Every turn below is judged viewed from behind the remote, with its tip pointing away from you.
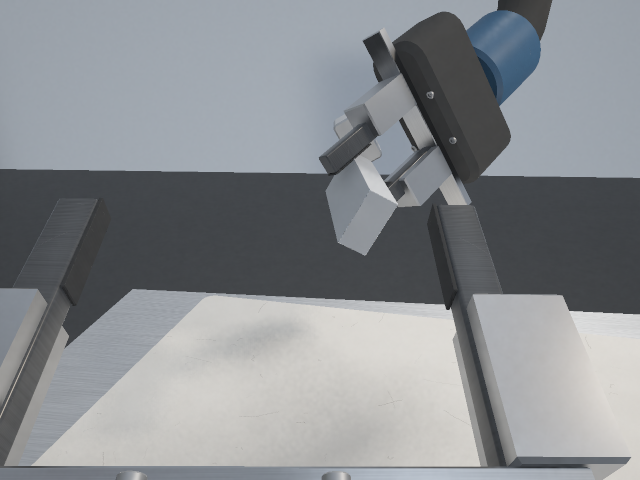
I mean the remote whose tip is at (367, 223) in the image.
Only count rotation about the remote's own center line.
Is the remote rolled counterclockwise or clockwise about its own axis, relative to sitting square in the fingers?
clockwise
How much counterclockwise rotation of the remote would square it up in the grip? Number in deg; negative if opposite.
+30
